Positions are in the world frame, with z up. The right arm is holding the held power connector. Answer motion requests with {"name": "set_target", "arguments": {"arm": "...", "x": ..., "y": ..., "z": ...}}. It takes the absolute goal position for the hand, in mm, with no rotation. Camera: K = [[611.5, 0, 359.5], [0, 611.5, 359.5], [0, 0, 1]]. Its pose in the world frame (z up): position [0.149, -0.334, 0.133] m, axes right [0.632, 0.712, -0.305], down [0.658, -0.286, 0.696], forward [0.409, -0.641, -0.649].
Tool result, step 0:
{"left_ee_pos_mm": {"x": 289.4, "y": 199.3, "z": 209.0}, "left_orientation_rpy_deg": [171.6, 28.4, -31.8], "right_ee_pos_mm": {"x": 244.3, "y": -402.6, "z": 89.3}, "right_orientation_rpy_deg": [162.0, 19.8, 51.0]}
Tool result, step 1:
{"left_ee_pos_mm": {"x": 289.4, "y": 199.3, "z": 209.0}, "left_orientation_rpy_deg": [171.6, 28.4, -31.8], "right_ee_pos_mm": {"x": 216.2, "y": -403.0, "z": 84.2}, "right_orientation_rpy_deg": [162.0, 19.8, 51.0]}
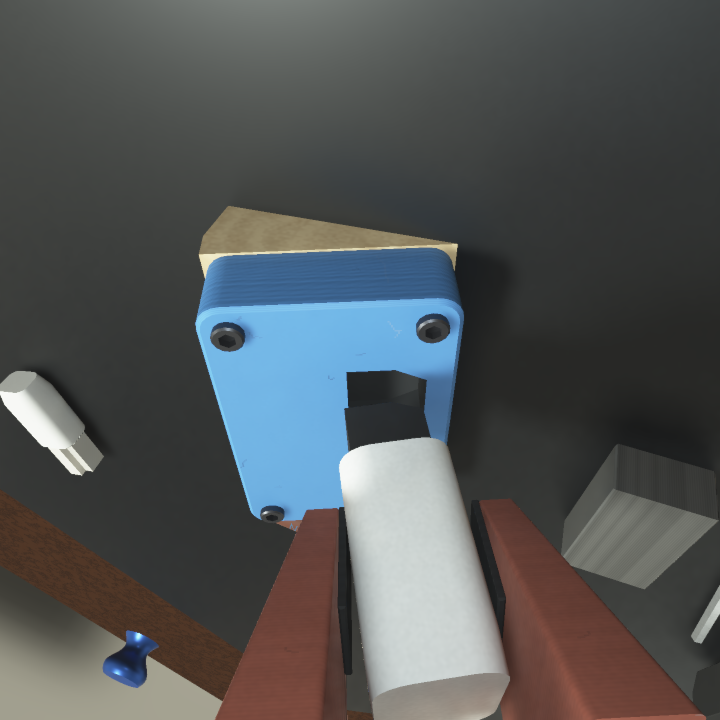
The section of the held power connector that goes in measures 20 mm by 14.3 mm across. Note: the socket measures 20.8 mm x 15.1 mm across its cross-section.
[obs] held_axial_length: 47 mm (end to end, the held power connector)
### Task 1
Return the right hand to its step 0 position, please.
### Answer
{"name": "set_target", "arguments": {"arm": "right", "x": 244.3, "y": -402.6, "z": 89.3}}

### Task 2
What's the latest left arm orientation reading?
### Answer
[171.6, 28.4, -31.8]

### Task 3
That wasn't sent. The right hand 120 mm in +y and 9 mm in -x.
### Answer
{"name": "set_target", "arguments": {"arm": "right", "x": 207.2, "y": -283.0, "z": 84.2}}
